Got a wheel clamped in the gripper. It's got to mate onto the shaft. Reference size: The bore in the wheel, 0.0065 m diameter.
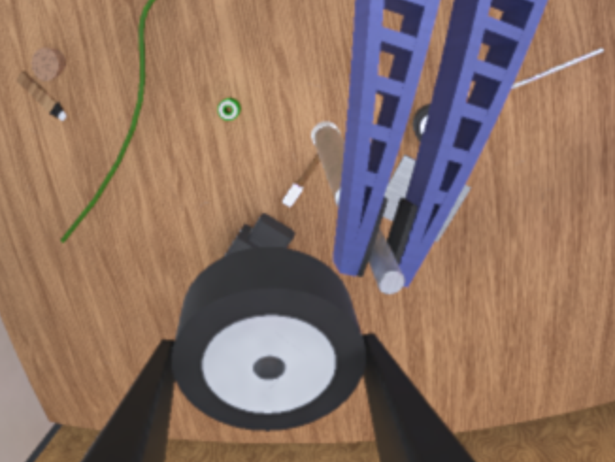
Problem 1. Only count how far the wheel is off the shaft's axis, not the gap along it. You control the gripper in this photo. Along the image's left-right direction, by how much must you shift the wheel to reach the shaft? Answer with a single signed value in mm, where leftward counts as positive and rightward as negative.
-29 mm

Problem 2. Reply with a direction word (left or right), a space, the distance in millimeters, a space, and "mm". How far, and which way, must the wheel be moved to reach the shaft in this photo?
right 29 mm

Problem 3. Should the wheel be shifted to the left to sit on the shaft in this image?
No

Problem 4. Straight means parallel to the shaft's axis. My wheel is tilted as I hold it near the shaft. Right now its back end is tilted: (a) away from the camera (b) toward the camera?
b

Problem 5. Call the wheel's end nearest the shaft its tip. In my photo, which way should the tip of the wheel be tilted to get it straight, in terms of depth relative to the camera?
Toward the camera
